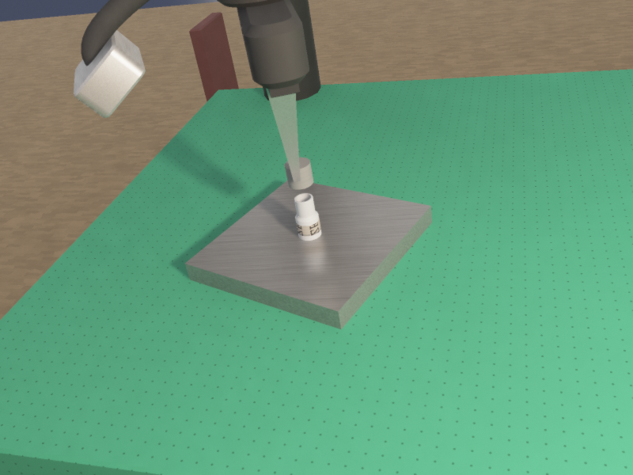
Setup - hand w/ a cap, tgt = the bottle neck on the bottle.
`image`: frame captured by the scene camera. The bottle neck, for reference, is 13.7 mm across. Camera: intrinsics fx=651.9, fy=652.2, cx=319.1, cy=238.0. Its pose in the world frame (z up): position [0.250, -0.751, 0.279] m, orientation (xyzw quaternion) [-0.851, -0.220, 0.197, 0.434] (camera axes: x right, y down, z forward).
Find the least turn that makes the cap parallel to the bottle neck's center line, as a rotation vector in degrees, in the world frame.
[0, 0, 0]
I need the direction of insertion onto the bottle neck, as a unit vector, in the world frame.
[0.00, 0.00, -1.00]
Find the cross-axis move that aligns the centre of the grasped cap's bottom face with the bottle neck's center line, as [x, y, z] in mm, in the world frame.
[-0.1, -0.1, 0.0]
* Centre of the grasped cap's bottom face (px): (301, 183)
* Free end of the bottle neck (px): (303, 197)
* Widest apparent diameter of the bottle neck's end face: 19 px
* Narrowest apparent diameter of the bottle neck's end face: 9 px
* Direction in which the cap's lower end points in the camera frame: [0.15, 0.82, 0.55]
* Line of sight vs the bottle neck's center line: 61 deg
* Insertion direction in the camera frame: [0.14, 0.83, 0.55]
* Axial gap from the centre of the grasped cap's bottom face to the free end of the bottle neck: 11.8 mm
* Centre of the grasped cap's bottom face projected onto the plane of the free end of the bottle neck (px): (303, 197)
